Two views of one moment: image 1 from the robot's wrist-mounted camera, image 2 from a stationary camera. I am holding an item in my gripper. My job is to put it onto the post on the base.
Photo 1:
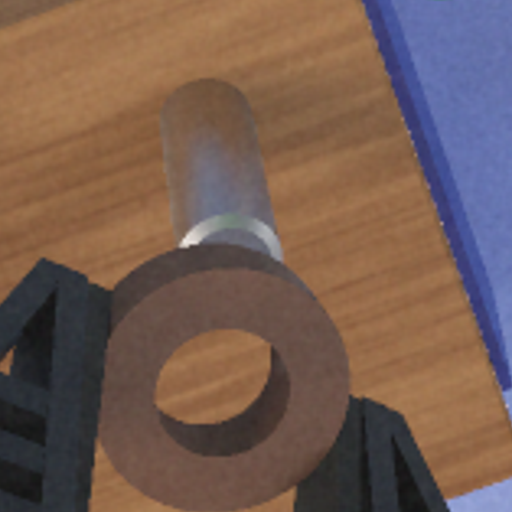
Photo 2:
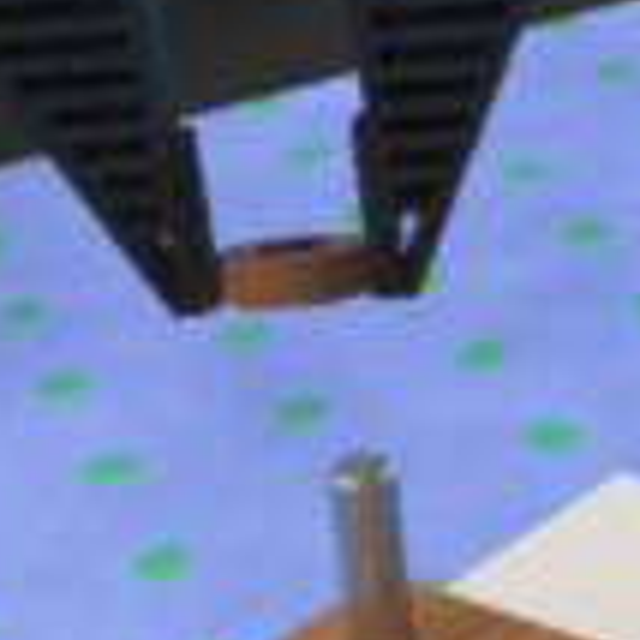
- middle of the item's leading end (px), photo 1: [206, 363]
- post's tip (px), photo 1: [230, 265]
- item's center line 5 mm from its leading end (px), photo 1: [219, 388]
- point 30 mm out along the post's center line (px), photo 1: [267, 478]
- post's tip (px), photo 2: [361, 465]
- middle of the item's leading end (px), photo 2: [296, 295]
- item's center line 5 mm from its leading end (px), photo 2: [293, 255]
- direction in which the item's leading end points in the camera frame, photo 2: [0.08, 0.99, 0.12]
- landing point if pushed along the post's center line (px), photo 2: [315, 459]
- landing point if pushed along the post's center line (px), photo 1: [185, 212]
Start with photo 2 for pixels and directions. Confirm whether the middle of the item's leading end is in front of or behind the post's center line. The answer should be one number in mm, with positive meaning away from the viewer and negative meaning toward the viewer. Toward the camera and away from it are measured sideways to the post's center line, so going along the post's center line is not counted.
3.1
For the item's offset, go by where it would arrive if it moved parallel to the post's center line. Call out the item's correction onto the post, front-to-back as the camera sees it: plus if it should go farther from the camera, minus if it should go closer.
-3.1 mm
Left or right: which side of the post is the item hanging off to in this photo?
left
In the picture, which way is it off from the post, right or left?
left
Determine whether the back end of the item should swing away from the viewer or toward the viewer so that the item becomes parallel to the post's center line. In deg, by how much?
toward, 13.7°
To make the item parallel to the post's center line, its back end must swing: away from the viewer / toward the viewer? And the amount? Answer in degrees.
toward, 13.7°
